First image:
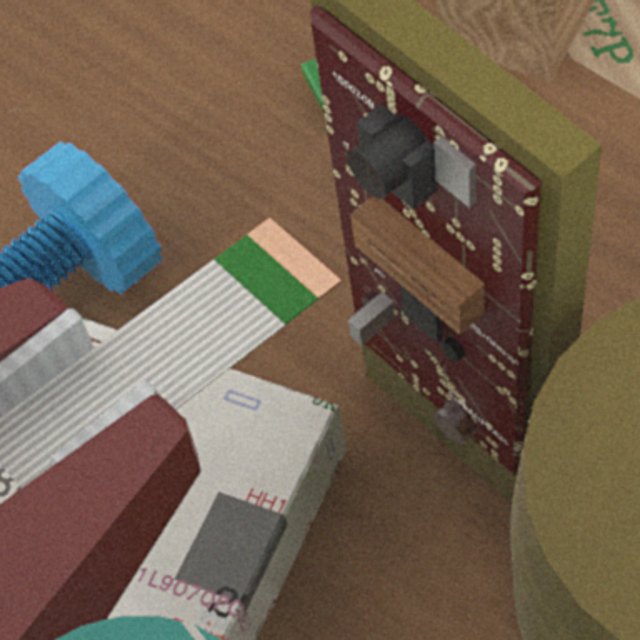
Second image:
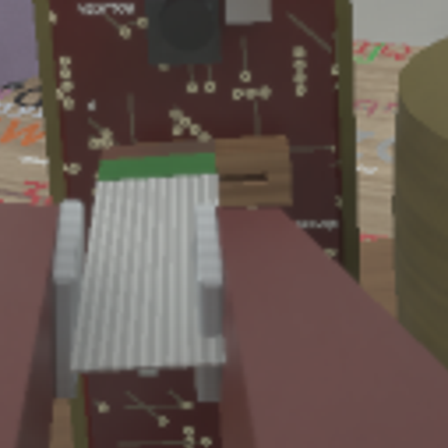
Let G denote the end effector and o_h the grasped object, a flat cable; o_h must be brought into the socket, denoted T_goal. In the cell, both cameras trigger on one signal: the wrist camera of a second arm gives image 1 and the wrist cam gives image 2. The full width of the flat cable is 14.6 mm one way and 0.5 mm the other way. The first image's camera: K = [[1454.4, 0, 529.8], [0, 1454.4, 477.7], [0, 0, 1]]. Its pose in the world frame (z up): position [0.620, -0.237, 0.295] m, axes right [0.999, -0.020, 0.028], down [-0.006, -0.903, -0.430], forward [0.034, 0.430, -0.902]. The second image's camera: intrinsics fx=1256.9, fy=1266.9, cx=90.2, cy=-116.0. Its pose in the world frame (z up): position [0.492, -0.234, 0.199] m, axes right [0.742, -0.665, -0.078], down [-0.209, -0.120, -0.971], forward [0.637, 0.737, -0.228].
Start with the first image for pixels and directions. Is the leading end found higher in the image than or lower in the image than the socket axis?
Higher
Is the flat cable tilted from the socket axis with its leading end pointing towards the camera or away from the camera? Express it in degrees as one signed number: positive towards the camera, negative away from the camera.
0
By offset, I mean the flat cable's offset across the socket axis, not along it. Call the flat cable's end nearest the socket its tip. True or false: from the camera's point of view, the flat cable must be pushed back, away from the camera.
True
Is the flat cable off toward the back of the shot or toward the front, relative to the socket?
Toward the front
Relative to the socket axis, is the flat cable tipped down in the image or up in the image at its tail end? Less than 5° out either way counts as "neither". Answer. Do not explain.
neither
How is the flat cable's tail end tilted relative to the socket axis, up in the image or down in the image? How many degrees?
Up, 1°
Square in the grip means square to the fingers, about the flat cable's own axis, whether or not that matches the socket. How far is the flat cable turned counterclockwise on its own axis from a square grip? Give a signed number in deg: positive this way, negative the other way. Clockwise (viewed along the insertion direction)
6
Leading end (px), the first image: [305, 249]
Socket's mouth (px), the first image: [405, 274]
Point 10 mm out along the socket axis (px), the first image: [355, 316]
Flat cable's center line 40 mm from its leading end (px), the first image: [67, 429]
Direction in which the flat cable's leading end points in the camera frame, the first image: [0.70, -0.62, 0.34]
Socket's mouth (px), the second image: [211, 181]
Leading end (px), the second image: [158, 145]
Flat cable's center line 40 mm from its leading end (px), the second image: [150, 313]
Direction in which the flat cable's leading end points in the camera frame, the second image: [0.07, -0.22, 0.97]
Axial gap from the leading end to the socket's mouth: 11.6 mm
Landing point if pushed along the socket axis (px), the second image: [158, 108]
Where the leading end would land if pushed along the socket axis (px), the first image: [367, 200]
